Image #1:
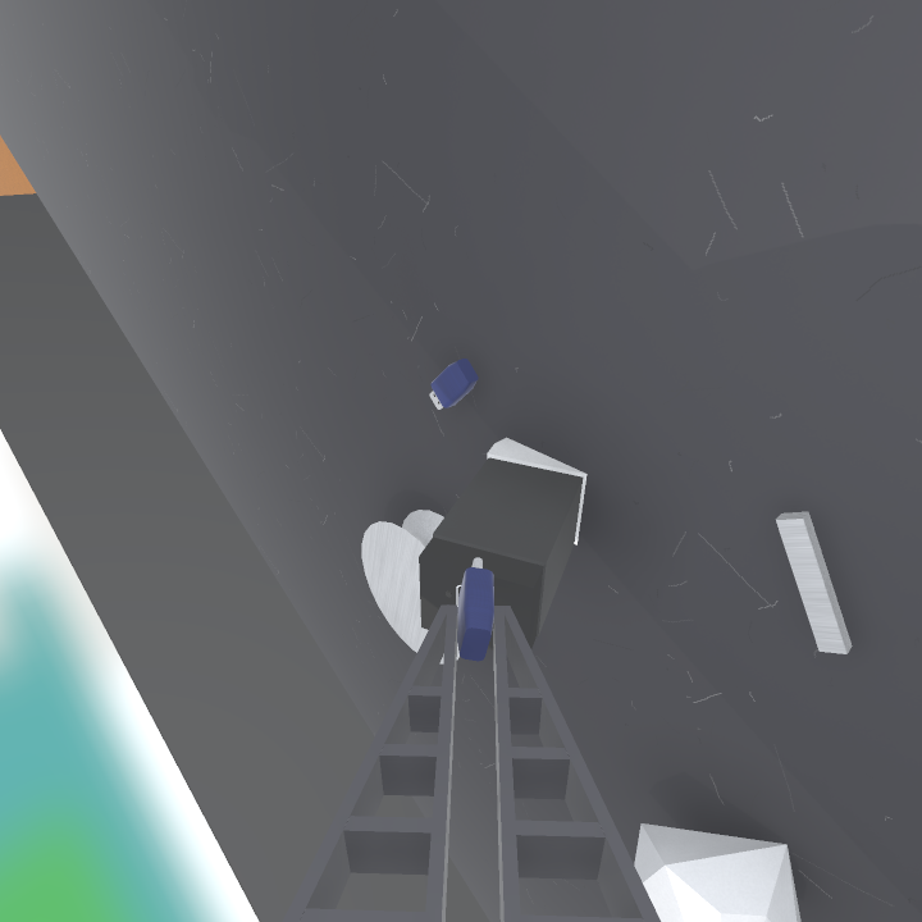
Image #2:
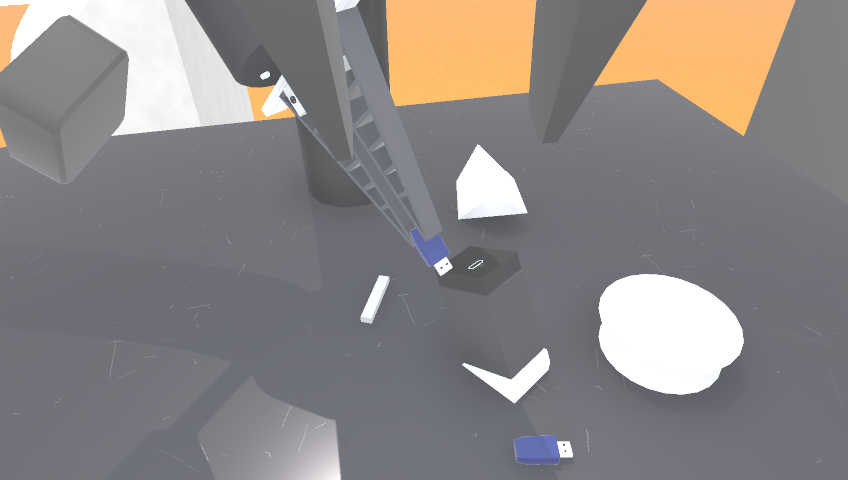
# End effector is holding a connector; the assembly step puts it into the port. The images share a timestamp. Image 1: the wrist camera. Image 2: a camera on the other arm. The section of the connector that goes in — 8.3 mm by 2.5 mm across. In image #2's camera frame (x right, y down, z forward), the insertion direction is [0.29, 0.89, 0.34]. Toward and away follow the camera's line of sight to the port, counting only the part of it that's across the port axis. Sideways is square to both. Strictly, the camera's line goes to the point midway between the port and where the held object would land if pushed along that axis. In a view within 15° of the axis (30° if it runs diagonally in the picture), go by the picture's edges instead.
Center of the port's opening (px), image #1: (462, 597)
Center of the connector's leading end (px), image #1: (475, 568)
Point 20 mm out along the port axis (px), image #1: (434, 646)
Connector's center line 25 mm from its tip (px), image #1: (475, 636)
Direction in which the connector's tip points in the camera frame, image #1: [0.03, -0.48, 0.88]
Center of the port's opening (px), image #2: (475, 264)
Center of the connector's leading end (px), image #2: (446, 271)
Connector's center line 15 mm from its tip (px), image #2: (431, 246)
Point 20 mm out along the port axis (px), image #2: (465, 230)
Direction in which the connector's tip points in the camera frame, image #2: [0.53, 0.85, 0.07]
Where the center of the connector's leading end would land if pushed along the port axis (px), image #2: (448, 277)
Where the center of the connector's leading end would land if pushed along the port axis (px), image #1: (480, 560)
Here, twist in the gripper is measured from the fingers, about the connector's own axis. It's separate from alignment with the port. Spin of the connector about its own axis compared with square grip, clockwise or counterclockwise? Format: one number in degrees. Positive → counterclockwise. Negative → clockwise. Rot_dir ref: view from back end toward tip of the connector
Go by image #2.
-11
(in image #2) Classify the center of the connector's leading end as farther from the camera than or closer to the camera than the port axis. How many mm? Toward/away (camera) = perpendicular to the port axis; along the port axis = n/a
Closer, 6 mm
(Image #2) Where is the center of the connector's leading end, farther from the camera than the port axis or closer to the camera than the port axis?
Closer
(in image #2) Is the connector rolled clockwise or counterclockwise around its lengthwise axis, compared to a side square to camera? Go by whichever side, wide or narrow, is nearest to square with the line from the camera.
Counterclockwise
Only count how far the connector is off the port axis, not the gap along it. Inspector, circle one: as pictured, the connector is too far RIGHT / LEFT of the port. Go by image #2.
Left
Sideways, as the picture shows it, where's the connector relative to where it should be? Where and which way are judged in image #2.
Too far left
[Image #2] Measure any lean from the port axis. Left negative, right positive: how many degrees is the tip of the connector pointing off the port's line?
14°
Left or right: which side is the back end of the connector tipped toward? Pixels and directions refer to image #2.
Left
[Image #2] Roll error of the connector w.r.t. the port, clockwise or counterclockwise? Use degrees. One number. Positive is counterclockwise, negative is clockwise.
-10
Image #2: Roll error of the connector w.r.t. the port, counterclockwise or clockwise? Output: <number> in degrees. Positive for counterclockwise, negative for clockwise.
-10
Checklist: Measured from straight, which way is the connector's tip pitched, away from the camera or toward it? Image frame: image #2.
The tip is pitched 15° toward the camera.
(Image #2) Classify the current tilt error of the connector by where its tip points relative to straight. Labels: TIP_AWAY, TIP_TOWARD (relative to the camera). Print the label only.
TIP_TOWARD
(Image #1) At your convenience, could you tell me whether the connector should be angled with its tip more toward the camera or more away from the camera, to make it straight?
Toward
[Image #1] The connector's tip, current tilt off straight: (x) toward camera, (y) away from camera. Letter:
y
